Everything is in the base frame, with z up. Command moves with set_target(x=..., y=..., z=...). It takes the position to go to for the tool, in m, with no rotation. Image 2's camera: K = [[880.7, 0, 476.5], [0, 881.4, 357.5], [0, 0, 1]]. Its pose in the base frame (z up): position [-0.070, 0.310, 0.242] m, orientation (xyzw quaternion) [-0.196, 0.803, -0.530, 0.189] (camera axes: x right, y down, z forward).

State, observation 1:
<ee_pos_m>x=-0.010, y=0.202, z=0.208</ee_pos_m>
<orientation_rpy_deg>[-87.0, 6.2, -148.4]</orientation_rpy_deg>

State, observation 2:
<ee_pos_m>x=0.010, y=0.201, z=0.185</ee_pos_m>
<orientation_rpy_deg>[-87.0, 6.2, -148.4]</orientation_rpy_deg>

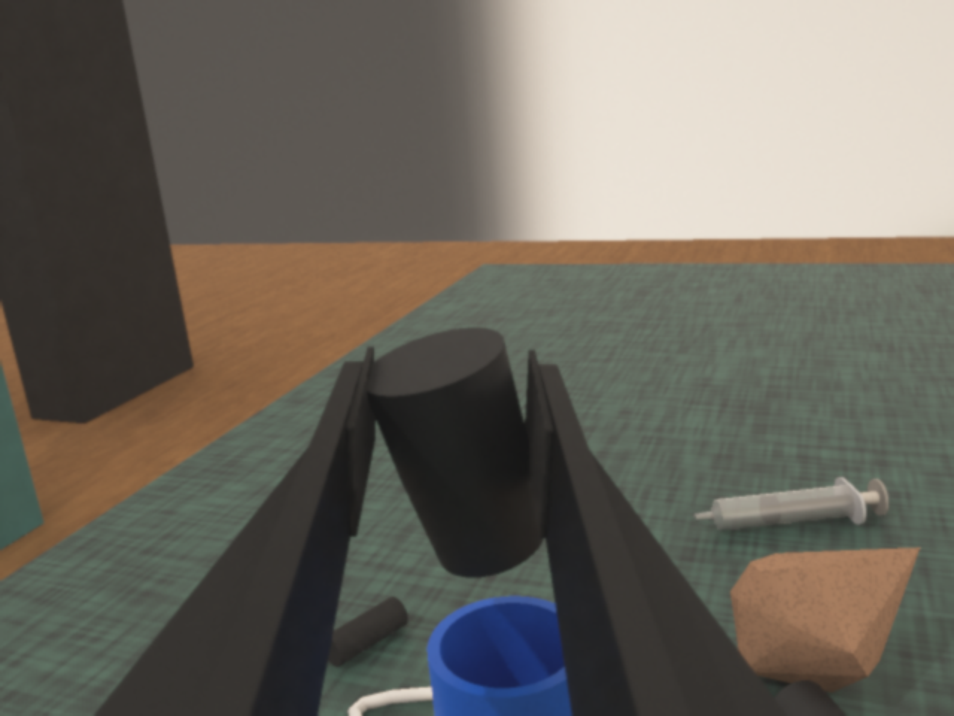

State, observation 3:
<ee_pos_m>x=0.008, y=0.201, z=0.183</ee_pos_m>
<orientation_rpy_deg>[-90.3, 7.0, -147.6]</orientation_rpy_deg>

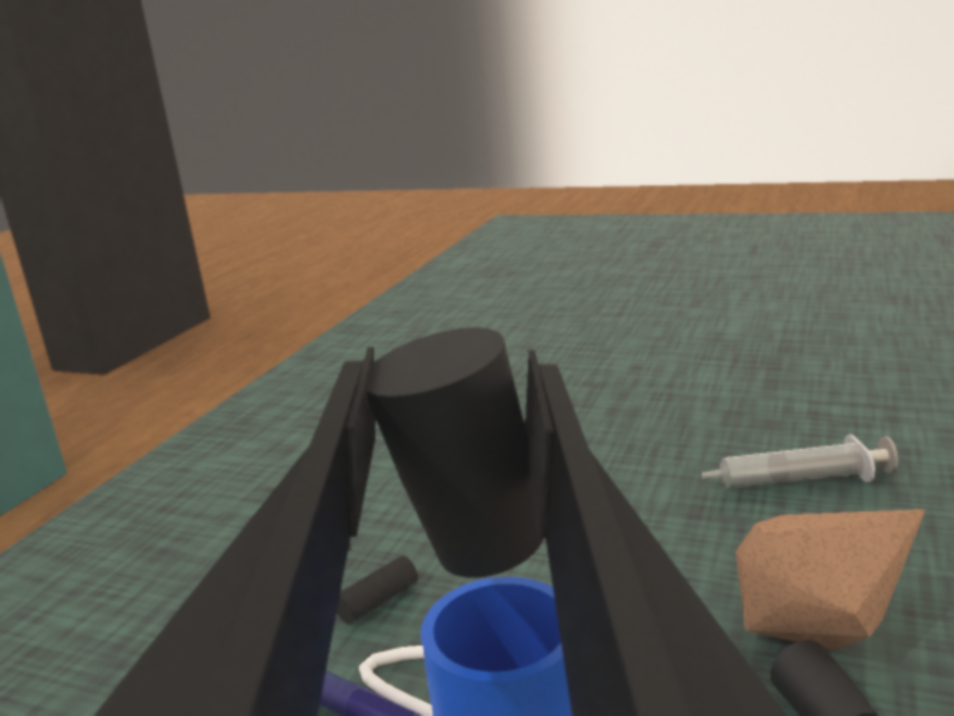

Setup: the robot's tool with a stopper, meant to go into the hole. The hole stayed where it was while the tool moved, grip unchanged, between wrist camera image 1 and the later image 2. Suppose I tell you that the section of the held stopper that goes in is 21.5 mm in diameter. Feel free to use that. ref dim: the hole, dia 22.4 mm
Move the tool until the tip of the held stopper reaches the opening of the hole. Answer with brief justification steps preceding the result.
Now at x=0.008, y=0.201, z=0.183
Move by x=-0.003, y=0.004, z=-0.013
x: 0.008 - 0.003 = 0.005
y: 0.201 + 0.004 = 0.205
z: 0.183 - 0.013 = 0.170
Final answer: set_target(x=0.005, y=0.205, z=0.170)
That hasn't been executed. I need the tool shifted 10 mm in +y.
set_target(x=0.008, y=0.211, z=0.183)
